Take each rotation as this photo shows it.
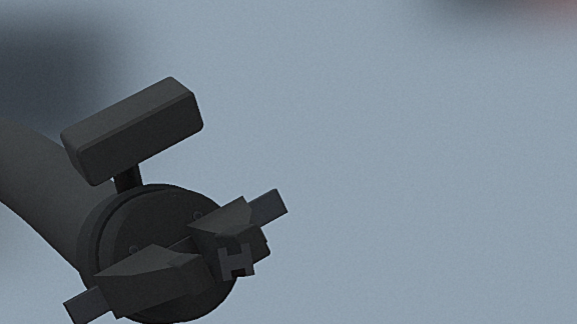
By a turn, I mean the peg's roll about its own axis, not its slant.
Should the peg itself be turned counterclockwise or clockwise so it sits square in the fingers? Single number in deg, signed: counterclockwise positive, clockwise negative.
18

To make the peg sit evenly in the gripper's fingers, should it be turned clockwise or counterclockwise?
counterclockwise
